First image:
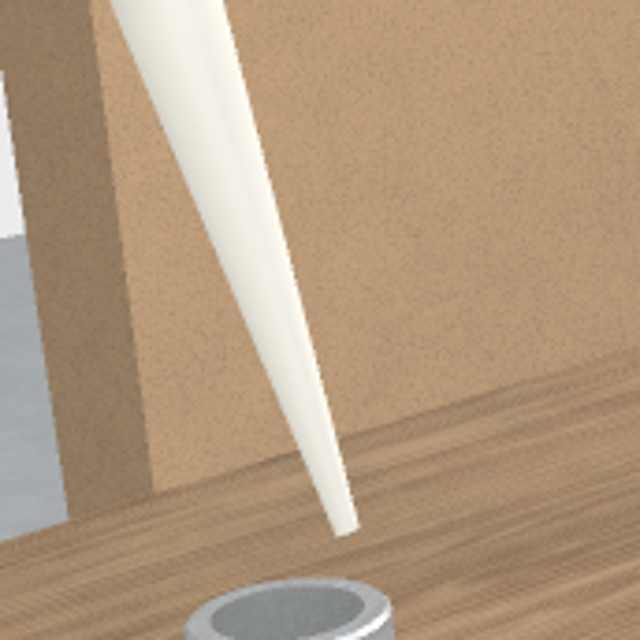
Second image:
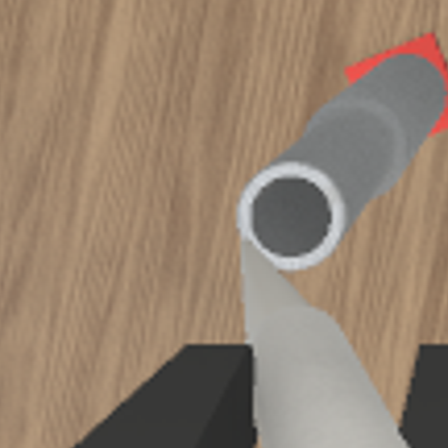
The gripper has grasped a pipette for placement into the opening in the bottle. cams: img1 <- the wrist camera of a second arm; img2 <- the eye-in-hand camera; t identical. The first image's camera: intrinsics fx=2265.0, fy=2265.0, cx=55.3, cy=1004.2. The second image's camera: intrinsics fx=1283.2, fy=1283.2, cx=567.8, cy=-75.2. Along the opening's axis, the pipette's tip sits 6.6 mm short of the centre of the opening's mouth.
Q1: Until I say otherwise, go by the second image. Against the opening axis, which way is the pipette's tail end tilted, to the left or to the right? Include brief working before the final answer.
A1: Tip at [246, 245]
50 mm back along its center line: [290, 348]
If it were straight, that would be at [128, 363]
The difference has a component of 154.0 px to the right
At about 9.28 px/mm, that's 154.0 / 9.28 = 16.6 mm
Its tail end leans asin(16.6 / 50) = 19° that way, so its tip points to the left
Answer: Right
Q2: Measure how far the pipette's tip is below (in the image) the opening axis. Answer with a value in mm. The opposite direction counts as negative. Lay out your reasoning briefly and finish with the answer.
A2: Tip at [246, 245], opening at [290, 216]
Gap along the axis ≈ 6.6 mm
Pushed straight in, it lands at [257, 234]
Its miss has a component of 17.7 px toward the bottom of the picture
Scale that way ≈ 6.63 px/mm
Offset = 17.7 / 6.63 = 2.7 mm
Answer: 2.7
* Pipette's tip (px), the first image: [347, 532]
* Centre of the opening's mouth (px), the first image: [286, 612]
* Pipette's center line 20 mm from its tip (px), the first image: [262, 279]
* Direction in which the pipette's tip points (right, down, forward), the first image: [0.35, 0.91, 0.22]
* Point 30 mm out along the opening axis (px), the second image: [239, 270]
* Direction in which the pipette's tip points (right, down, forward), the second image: [-0.33, 0.01, 0.94]
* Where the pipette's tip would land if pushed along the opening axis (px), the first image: [354, 613]
